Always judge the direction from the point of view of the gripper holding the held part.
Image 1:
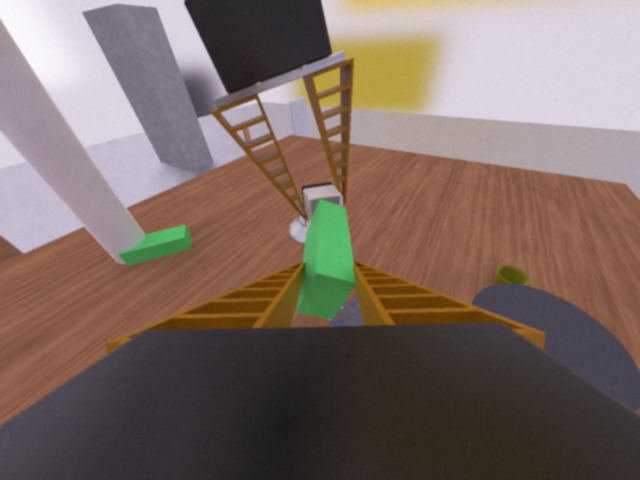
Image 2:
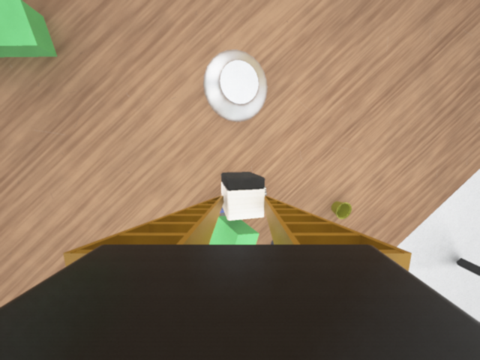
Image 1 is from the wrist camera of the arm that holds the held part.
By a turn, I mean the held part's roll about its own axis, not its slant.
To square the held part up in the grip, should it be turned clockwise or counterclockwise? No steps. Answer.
Counterclockwise
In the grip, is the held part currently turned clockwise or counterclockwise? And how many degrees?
22° clockwise
